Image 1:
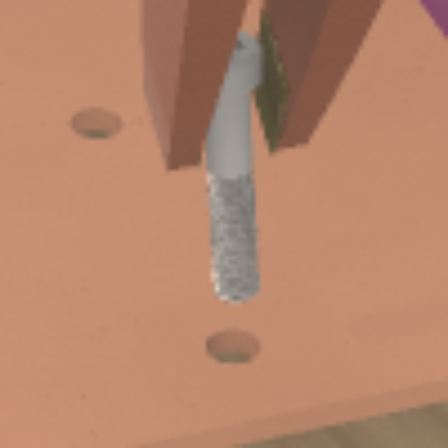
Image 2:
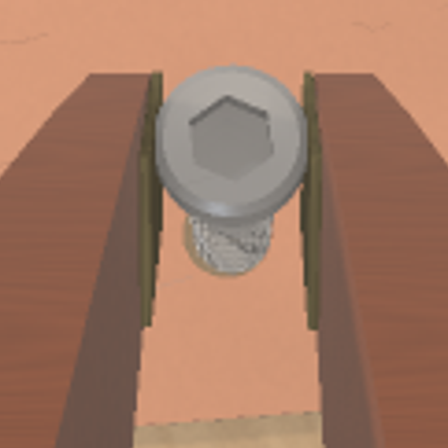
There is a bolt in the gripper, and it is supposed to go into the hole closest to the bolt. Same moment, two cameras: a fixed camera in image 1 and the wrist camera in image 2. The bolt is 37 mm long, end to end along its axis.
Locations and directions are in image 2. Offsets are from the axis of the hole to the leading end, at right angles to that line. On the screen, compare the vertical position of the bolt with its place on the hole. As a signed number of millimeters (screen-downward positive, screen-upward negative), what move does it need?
-1.3 mm
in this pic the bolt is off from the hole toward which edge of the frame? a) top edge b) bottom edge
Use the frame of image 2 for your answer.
b
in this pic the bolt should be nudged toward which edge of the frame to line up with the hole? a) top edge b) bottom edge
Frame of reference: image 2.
a
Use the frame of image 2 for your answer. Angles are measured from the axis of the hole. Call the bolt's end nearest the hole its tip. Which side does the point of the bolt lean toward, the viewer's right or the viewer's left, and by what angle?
The viewer's right, 4°
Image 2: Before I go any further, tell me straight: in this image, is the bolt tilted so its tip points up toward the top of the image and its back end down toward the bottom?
No
